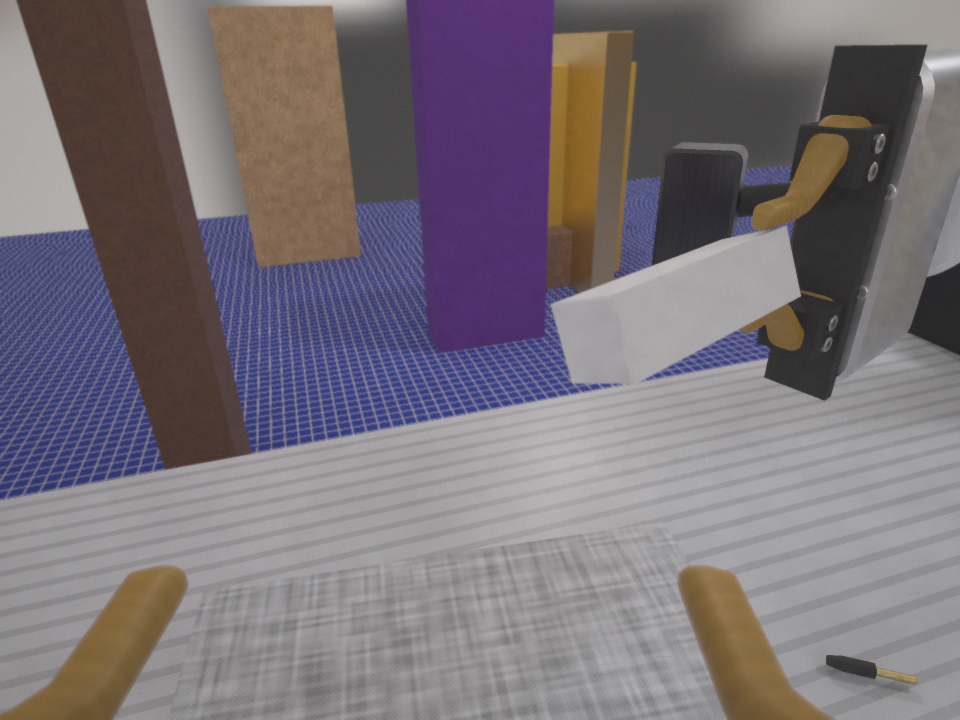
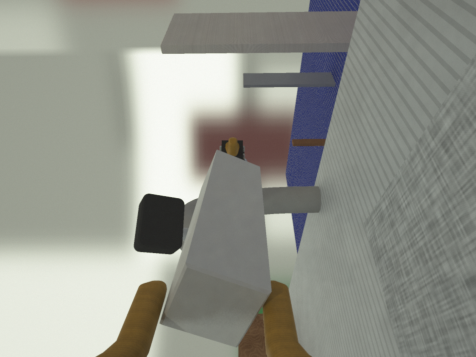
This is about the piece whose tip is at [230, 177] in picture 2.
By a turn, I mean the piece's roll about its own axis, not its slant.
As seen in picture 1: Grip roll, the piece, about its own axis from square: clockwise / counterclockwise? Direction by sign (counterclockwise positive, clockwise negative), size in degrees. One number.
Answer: 23
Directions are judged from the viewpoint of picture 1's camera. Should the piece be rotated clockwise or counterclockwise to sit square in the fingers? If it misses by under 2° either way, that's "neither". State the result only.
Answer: clockwise
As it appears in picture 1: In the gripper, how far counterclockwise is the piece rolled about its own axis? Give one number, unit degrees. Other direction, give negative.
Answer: 23
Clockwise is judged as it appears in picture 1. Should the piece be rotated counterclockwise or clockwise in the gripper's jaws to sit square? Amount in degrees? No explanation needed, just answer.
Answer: clockwise, 23°
